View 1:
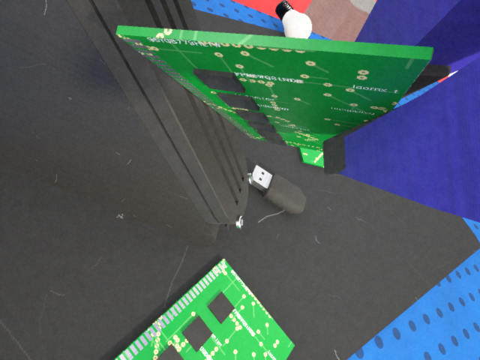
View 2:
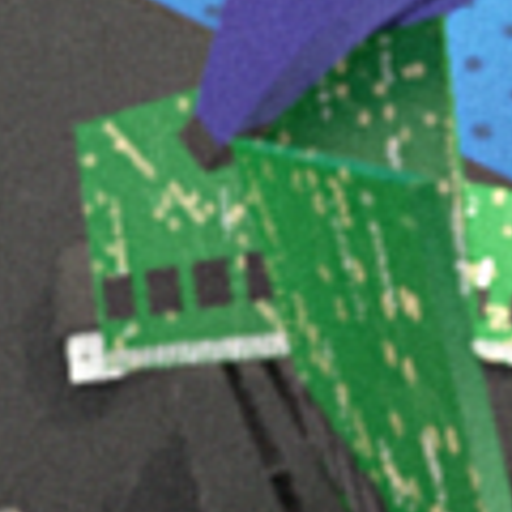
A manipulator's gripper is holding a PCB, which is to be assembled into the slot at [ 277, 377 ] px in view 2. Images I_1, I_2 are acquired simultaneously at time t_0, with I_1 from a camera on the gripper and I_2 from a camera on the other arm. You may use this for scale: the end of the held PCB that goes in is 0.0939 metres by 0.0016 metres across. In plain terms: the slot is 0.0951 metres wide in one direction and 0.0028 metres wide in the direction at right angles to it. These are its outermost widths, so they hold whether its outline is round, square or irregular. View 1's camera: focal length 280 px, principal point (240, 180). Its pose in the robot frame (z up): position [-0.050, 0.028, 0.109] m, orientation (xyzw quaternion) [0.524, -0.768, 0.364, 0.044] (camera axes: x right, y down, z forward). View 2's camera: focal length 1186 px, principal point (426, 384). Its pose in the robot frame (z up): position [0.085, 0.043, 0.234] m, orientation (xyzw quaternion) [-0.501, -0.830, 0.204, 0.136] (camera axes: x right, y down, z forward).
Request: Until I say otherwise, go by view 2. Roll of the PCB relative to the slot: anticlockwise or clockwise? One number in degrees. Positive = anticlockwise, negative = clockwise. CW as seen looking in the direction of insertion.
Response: 38.6

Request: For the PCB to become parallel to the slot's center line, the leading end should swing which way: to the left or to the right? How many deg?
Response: 9.5° right

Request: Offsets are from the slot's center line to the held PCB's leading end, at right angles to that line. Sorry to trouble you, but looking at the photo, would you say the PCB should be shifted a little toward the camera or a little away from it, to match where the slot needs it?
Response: toward

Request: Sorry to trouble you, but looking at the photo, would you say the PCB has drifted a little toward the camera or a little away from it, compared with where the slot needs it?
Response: away

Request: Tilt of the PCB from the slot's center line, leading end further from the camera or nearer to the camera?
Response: nearer

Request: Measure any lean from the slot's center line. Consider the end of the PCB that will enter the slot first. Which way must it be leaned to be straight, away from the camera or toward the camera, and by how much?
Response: Away from the camera, 11.4°
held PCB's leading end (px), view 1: (215, 108)
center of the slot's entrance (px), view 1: (202, 98)
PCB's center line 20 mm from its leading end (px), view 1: (272, 117)
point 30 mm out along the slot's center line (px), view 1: (295, 85)
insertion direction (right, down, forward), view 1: [-0.95, 0.03, 0.33]
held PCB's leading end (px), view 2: (267, 357)
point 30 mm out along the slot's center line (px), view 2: (229, 211)
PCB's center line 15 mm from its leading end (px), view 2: (257, 273)
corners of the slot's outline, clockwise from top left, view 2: (242, 333), (255, 329), (330, 444), (311, 450)
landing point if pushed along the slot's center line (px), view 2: (272, 372)
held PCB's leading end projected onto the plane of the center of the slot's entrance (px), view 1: (208, 109)
